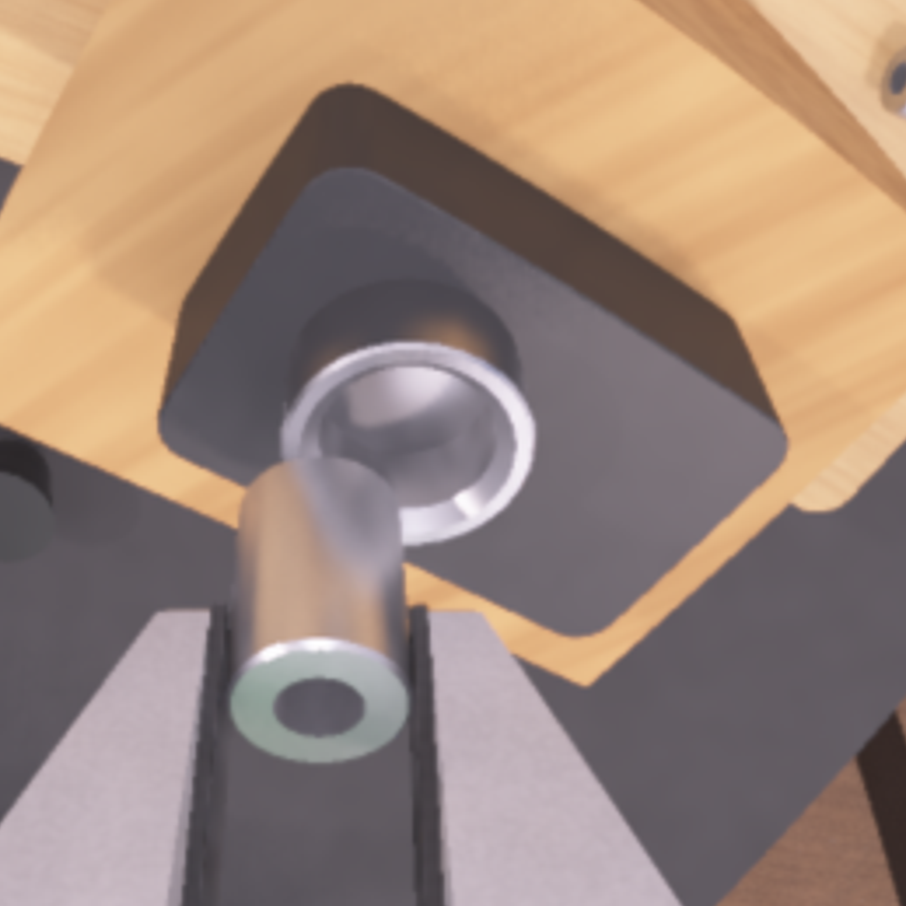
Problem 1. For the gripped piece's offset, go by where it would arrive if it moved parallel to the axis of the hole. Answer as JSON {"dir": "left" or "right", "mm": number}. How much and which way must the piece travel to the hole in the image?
{"dir": "right", "mm": 8.4}
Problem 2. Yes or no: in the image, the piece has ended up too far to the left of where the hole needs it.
Yes
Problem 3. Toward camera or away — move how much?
7.8 mm toward the camera.
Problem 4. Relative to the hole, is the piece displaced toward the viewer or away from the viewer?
Away from the viewer
